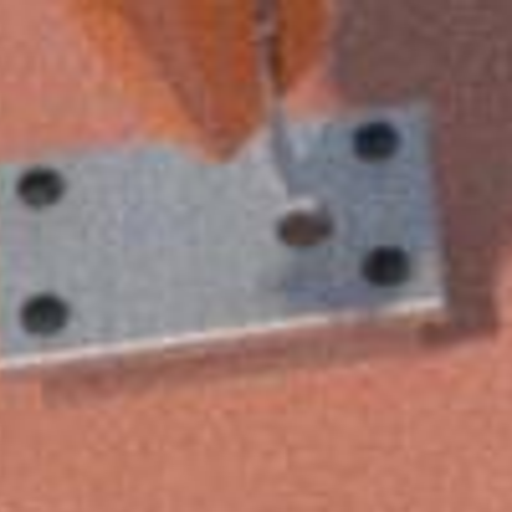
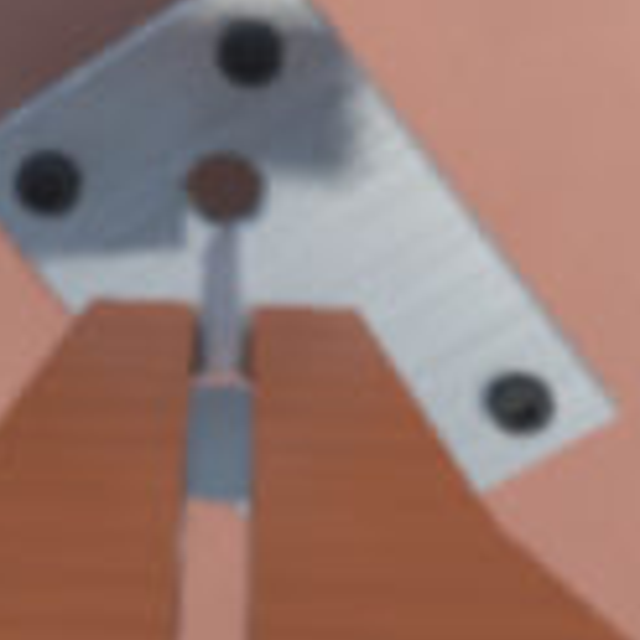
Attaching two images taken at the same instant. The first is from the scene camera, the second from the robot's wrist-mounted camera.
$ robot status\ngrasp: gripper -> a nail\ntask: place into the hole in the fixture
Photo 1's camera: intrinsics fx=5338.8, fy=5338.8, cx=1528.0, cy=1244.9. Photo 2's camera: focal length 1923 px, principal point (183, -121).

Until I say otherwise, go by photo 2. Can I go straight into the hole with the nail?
Yes. It's lined up and straight, so slide it straight in.
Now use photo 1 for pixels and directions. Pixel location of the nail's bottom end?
(290, 203)
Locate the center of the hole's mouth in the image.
(303, 223)
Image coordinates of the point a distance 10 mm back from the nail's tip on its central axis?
(270, 134)
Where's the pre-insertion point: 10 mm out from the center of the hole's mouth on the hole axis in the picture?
(283, 154)
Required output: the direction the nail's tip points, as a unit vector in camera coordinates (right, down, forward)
[0.01, 0.54, 0.84]
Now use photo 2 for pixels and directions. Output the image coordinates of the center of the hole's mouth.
(222, 193)
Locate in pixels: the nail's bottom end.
(228, 221)
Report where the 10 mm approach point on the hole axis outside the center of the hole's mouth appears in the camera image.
(220, 261)
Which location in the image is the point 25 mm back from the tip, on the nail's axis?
(219, 421)
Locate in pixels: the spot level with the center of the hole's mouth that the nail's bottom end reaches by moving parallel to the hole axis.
(228, 201)
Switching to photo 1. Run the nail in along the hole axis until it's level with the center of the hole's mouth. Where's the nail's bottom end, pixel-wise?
(296, 224)
